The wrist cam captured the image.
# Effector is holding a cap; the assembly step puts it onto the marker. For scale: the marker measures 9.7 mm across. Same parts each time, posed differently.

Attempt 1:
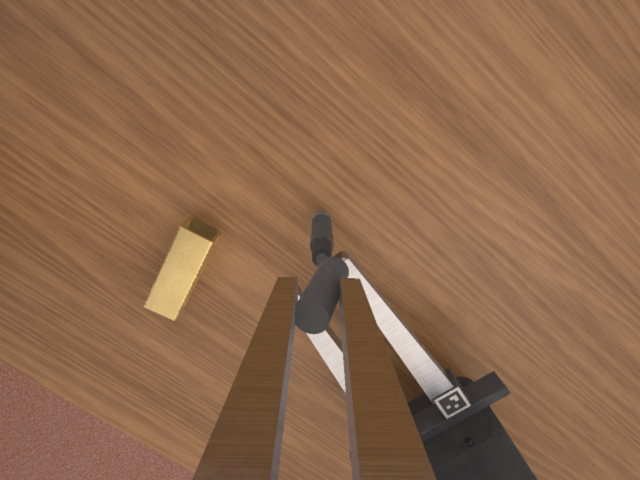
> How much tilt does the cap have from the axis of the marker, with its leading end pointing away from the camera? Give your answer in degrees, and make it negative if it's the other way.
-1
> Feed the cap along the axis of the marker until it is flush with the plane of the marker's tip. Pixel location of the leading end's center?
[333, 267]
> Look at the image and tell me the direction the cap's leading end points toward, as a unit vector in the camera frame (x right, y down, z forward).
[0.25, -0.36, 0.90]

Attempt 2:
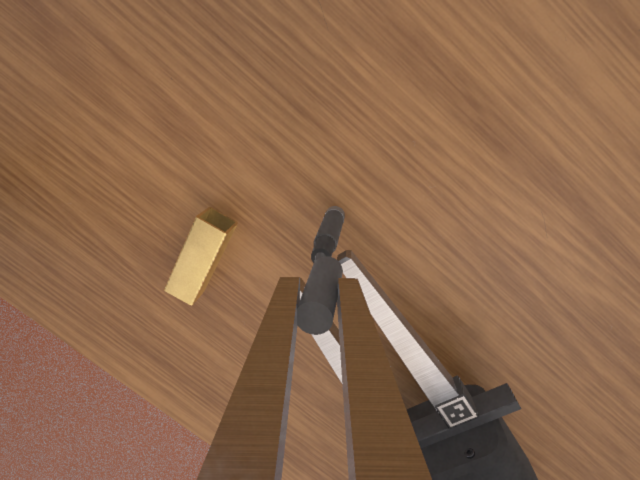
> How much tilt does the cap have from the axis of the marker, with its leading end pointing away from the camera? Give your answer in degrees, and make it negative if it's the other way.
0
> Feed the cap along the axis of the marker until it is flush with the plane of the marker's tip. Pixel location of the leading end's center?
[328, 267]
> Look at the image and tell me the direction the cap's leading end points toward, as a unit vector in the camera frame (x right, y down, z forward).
[0.14, -0.37, 0.92]

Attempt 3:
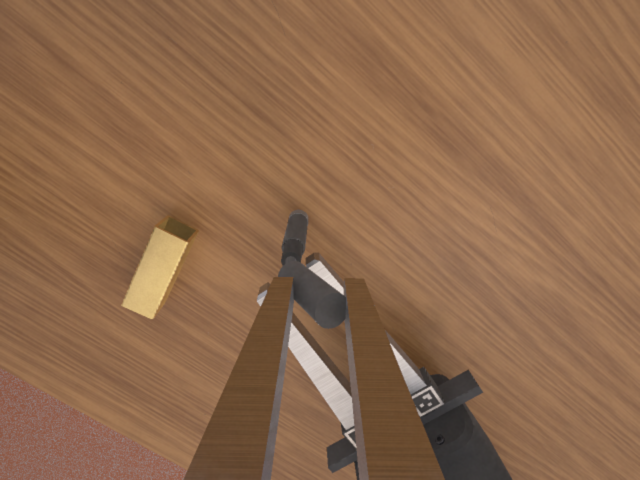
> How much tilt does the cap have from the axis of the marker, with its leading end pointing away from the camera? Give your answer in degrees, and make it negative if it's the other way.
11
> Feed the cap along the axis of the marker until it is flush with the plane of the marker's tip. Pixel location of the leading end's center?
[293, 270]
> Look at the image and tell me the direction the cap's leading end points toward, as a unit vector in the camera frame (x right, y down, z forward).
[-0.43, -0.24, 0.87]

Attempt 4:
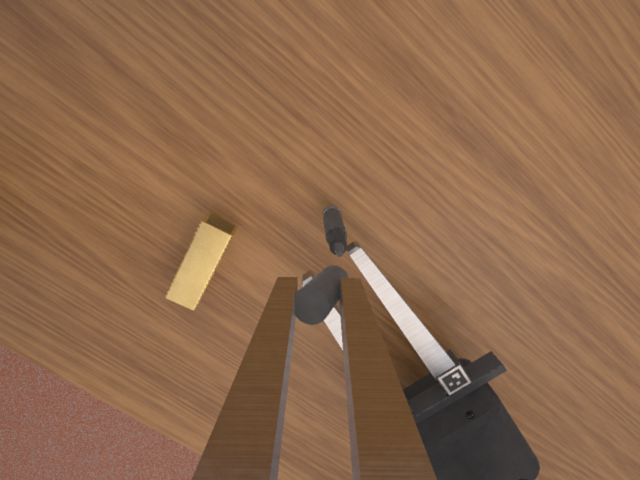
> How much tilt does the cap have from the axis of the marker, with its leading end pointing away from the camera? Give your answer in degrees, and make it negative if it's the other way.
15
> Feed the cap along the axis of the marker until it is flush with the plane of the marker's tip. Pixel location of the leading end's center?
[331, 260]
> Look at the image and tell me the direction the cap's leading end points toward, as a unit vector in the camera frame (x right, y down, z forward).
[0.25, -0.13, 0.96]

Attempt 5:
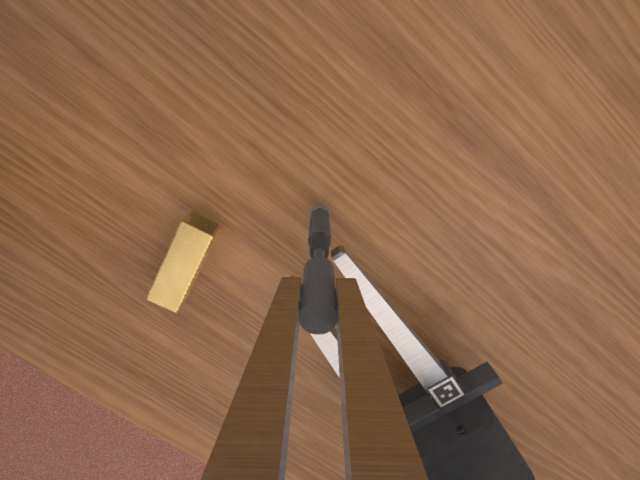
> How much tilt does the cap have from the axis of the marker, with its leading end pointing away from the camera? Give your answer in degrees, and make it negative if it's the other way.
0
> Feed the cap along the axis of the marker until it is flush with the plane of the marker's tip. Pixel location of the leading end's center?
[319, 262]
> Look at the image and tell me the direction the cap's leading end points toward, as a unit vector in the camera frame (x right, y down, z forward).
[0.01, -0.37, 0.93]

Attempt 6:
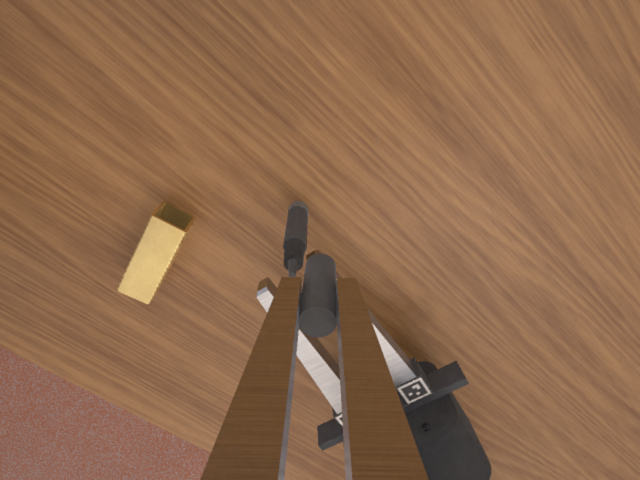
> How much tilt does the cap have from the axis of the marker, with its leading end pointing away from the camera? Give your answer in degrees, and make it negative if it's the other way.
1
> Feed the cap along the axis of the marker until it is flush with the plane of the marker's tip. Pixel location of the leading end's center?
[320, 264]
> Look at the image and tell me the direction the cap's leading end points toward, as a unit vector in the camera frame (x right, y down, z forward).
[0.03, -0.45, 0.89]

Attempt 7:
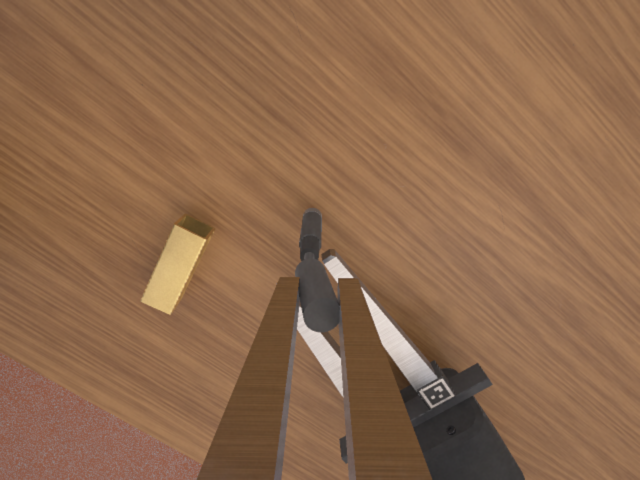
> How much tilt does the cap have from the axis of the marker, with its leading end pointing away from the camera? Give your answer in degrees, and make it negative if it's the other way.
4
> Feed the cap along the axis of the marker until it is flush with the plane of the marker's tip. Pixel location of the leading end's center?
[310, 262]
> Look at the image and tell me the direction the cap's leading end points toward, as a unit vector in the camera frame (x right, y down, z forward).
[-0.14, -0.31, 0.94]

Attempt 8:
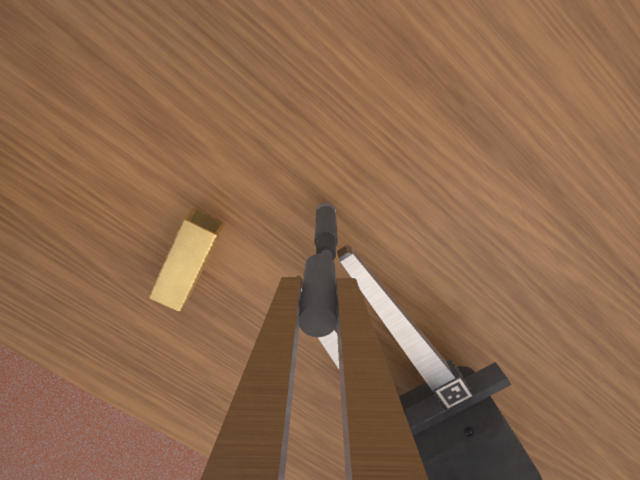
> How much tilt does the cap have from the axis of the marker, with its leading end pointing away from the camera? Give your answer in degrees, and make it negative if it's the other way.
-3
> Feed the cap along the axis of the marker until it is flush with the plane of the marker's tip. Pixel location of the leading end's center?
[320, 263]
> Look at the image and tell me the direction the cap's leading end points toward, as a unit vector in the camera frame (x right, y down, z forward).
[0.02, -0.44, 0.90]
